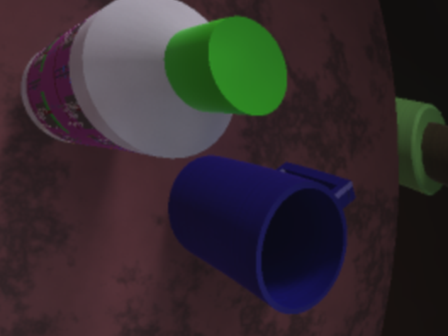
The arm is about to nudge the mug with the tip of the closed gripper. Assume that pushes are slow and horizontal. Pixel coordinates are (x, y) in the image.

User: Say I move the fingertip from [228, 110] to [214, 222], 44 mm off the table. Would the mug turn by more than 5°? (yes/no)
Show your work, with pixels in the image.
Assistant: In the image, it goes mostly down.
The center of mass is at [254, 217].
The push's line passes left of the center of mass.
Pushing down, left of the center of mass, turns it counterclockwise.
Answer: yes
